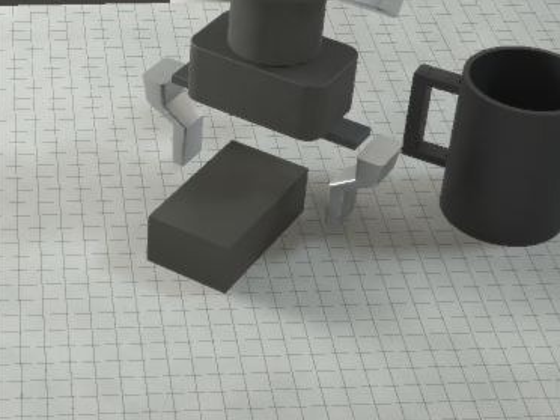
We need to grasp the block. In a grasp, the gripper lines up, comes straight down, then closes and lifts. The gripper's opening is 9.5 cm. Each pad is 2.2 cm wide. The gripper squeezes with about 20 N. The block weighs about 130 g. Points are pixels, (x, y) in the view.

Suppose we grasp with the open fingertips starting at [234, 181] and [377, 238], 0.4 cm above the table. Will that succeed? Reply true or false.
false
